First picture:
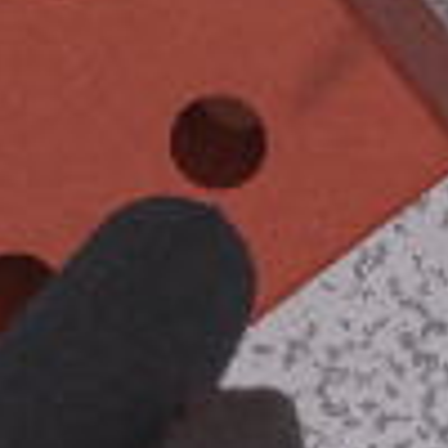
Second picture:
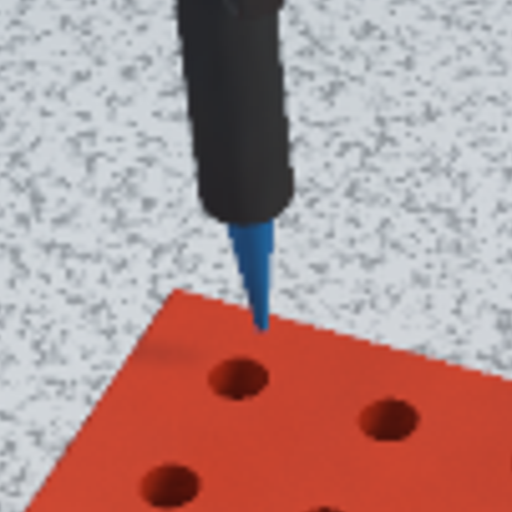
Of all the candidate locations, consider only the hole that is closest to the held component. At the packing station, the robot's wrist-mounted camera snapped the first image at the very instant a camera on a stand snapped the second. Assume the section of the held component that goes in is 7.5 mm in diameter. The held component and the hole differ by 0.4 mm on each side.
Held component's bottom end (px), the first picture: (214, 211)

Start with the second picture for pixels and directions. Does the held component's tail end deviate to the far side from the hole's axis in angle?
No

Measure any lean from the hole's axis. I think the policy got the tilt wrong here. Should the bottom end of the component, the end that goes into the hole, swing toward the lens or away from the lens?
toward

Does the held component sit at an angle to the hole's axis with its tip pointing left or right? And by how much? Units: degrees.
2° right

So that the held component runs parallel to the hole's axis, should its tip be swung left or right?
Left
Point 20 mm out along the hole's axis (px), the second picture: (230, 268)
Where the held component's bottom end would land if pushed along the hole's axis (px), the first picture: (222, 190)
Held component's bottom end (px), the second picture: (261, 328)
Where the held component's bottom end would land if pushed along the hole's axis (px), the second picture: (264, 366)
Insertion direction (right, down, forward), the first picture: [-0.03, -0.18, 0.98]
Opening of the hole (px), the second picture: (238, 378)
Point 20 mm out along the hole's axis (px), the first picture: (193, 202)
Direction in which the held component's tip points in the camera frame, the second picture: [0.06, 0.65, 0.76]

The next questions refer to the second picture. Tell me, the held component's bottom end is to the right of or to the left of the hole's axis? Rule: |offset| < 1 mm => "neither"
Right

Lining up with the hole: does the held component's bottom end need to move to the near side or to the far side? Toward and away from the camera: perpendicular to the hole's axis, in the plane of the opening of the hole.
Near side

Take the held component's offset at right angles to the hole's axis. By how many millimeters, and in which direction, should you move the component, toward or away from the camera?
2.0 mm toward the camera
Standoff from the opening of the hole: 7.1 mm
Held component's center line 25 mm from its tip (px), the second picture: (246, 194)
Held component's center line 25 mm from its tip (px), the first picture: (168, 282)
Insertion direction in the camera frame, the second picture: [0.03, 0.69, 0.72]
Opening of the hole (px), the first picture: (218, 143)

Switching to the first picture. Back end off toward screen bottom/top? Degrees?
Toward screen top, 3°

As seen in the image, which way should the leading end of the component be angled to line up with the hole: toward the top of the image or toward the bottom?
top
